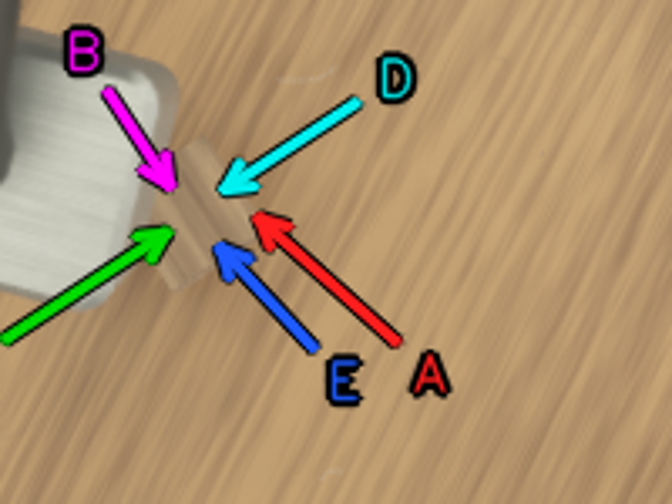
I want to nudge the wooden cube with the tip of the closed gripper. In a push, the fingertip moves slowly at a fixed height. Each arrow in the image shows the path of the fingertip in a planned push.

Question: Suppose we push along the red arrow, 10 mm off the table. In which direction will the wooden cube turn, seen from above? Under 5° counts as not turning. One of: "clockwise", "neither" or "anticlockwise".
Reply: anticlockwise
